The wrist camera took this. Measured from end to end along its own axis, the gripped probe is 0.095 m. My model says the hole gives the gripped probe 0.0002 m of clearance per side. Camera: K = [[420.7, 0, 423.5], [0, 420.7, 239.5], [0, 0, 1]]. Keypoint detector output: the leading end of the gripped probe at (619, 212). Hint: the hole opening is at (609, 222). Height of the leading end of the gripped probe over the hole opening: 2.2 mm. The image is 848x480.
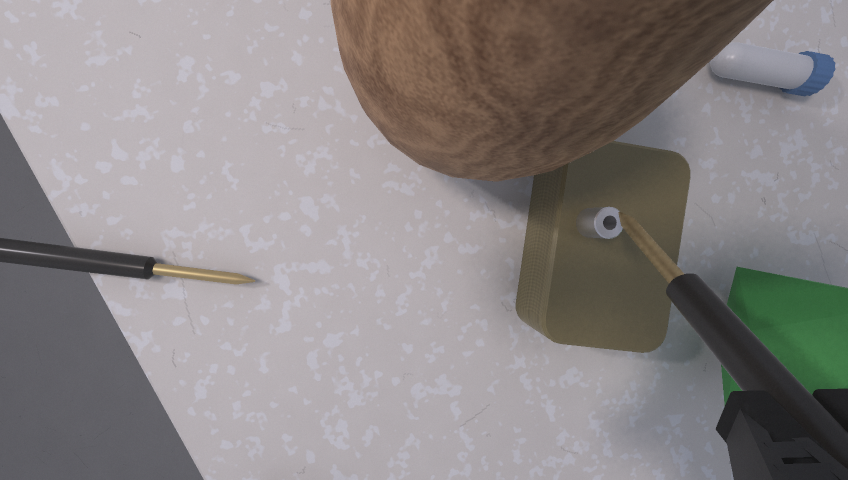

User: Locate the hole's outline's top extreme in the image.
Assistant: (609, 215)

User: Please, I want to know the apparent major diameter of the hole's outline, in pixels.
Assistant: 15

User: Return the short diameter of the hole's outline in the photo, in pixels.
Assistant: 14

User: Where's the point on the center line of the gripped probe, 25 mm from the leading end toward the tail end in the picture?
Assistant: (659, 258)

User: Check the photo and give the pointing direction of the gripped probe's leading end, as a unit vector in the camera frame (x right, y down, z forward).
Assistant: [-0.03, -0.54, 0.84]

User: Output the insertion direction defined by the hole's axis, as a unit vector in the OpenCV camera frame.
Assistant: [-0.12, -0.04, 0.99]

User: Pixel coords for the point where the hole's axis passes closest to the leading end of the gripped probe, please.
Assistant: (613, 222)

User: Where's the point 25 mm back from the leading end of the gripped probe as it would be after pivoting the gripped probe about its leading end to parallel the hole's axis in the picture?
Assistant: (676, 210)

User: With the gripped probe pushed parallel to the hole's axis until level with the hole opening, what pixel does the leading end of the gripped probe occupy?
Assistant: (615, 212)

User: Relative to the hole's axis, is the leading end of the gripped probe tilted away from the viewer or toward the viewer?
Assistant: Away

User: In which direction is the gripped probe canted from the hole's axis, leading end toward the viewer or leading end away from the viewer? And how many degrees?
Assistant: 5° away

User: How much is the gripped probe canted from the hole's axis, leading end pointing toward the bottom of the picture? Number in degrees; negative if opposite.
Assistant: -30

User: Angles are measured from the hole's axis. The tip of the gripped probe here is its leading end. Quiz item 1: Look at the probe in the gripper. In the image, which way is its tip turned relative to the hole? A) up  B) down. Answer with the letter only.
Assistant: A

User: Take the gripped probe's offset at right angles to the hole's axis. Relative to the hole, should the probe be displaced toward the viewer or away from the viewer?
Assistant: Toward the viewer

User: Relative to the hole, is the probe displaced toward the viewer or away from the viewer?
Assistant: Away from the viewer

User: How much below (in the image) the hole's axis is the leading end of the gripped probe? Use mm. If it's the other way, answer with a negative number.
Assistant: -3.2

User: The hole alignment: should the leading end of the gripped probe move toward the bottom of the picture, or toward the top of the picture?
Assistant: Down
